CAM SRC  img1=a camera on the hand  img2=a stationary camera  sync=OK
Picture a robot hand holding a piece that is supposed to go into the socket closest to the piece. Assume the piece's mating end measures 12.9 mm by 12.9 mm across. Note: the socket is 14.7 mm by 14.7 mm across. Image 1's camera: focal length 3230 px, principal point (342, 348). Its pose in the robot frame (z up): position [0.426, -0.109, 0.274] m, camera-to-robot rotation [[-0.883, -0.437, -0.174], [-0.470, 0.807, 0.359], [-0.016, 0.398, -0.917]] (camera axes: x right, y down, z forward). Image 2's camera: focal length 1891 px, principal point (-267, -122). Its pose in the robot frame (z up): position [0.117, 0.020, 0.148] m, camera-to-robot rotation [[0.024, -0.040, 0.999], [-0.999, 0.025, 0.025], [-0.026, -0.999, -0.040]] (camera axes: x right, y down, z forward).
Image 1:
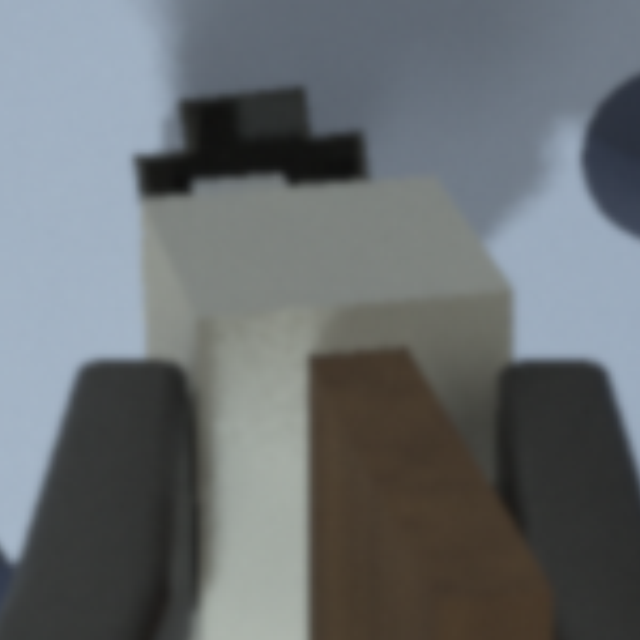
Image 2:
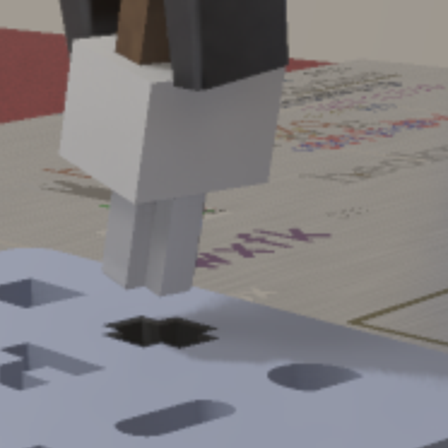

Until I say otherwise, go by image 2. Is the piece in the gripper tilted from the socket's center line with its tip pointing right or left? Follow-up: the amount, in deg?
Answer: Left, 8°

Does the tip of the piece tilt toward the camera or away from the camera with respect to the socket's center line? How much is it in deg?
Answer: Away, 11°

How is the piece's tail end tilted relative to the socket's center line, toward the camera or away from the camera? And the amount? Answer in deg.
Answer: Toward, 11°

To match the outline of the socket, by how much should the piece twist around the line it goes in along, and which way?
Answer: Anticlockwise, 7°.
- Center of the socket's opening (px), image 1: (256, 202)
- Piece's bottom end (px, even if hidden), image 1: (236, 266)
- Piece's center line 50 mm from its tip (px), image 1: (420, 626)
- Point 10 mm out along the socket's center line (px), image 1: (250, 256)
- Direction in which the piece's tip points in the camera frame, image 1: [-0.22, -0.40, 0.89]
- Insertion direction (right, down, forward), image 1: [0.02, -0.40, 0.92]
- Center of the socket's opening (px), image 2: (160, 331)
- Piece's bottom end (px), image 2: (147, 275)
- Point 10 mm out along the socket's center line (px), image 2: (159, 265)
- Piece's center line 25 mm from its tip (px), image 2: (169, 119)
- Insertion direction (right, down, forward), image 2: [0.03, 1.00, 0.04]
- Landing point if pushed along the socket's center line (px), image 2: (148, 331)
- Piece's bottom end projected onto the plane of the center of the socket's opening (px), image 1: (242, 220)

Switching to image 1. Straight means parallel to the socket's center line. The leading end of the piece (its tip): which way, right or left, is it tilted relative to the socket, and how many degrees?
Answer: Left, 14°

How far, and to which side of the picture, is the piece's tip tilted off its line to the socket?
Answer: 14° to the left
